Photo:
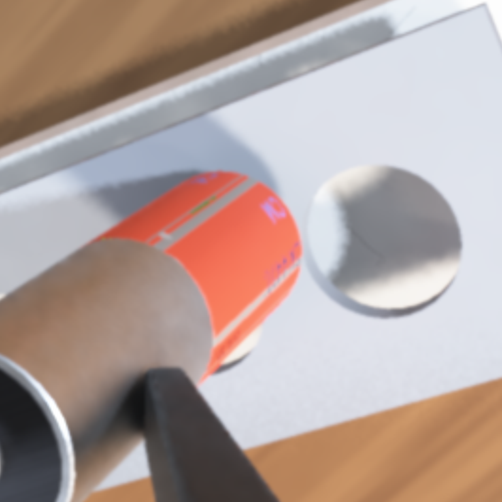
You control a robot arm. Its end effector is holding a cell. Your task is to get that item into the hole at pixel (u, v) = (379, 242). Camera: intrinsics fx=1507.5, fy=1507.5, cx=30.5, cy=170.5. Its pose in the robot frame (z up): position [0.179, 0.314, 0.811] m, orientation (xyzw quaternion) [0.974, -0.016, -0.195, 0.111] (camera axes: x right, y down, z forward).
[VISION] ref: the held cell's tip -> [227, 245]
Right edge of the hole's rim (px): [461, 251]
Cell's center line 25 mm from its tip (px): [150, 307]
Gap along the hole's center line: 5 mm
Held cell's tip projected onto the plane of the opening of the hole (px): [238, 234]
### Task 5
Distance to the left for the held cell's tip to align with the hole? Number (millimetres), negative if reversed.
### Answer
-17
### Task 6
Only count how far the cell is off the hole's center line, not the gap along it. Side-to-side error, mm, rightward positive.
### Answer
-17 mm
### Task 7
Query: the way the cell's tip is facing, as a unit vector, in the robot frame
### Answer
[0.06, -0.01, -1.00]
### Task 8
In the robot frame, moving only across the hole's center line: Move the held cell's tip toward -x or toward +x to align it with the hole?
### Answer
+x
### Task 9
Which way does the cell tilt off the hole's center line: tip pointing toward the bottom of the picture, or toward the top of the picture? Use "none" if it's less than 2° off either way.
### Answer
none
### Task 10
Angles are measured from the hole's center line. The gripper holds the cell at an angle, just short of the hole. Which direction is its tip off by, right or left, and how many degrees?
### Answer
Right, 4 degrees
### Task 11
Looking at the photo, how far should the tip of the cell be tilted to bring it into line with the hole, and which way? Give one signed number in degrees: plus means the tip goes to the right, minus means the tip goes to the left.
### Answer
-4°
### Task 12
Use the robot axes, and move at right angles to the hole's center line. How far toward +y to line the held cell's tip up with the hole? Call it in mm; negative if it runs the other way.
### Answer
-1
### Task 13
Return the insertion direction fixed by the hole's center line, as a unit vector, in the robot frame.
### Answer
[0.00, 0.00, -1.00]
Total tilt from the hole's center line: 4°
